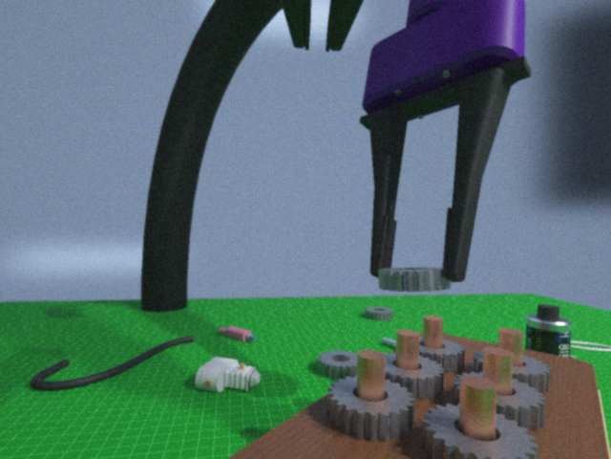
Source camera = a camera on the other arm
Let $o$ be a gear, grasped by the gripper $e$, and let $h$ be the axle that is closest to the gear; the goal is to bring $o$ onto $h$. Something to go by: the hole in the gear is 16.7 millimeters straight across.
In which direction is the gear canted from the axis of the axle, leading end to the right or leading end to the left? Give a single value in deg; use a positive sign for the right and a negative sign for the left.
4

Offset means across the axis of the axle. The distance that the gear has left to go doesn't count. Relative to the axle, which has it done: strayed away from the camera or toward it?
away

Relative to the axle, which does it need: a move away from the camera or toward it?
toward

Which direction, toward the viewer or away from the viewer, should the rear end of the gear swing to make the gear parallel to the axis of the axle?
toward

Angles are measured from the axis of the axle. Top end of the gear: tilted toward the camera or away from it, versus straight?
Away

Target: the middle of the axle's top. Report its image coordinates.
(407,332)

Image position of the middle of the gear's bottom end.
(413,287)

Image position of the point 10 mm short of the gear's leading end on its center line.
(413,270)

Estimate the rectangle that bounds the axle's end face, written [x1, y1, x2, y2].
[396, 329, 419, 336]

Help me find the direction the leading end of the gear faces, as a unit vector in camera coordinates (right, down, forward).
[0.04, 1.00, -0.06]

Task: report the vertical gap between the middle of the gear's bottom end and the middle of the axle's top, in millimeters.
26 mm

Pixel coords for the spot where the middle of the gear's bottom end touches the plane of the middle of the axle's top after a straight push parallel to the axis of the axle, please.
(412,331)
